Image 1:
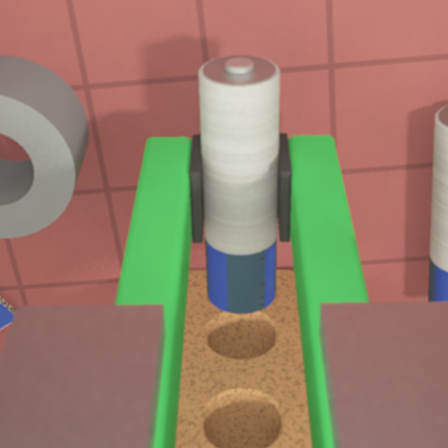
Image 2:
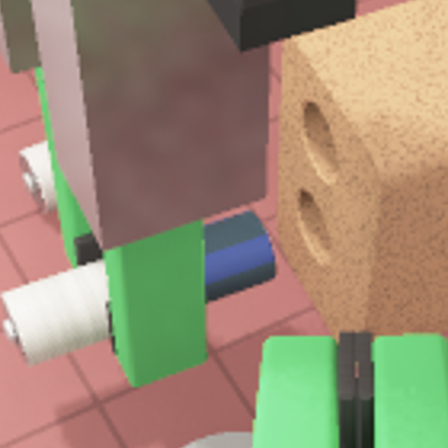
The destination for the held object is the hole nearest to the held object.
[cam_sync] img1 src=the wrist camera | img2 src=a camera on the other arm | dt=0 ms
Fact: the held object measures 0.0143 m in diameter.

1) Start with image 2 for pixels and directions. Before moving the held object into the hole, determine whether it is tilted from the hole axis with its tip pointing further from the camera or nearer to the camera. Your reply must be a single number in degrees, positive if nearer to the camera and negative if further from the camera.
0
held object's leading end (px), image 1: (241, 292)
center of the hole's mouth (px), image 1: (241, 333)
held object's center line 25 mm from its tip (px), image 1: (240, 190)
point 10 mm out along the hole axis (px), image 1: (240, 296)
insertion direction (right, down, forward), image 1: [0.02, 0.86, 0.50]
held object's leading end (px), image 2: (261, 244)
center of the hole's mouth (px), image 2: (313, 227)
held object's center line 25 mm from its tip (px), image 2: (141, 286)
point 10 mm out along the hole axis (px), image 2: (266, 243)
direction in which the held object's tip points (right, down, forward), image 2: [0.89, -0.35, 0.29]
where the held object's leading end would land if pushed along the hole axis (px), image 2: (312, 227)
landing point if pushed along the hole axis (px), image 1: (242, 333)
